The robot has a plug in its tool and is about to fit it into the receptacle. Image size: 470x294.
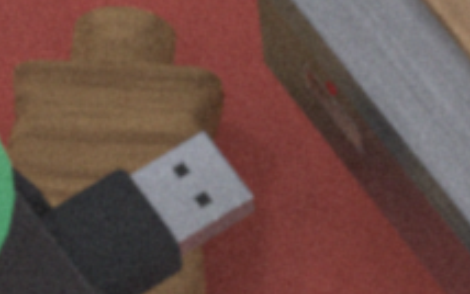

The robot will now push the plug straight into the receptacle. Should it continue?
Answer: Yes. It's lined up and straight, so slide it straight in.
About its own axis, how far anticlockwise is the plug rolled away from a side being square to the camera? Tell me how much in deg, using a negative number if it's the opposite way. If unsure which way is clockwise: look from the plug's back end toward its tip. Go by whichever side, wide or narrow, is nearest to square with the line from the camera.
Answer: 25.6
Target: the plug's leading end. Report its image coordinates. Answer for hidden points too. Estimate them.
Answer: [229, 170]
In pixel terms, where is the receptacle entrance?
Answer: [332, 107]
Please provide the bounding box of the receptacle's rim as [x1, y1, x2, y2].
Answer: [305, 64, 360, 150]
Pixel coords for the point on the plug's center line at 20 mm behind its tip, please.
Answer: [101, 249]
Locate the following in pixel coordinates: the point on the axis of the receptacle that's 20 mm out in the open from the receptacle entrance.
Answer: [207, 184]
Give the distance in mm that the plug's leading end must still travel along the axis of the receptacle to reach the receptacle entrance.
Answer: 16 mm
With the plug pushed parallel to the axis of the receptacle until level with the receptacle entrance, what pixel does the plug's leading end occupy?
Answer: [332, 107]
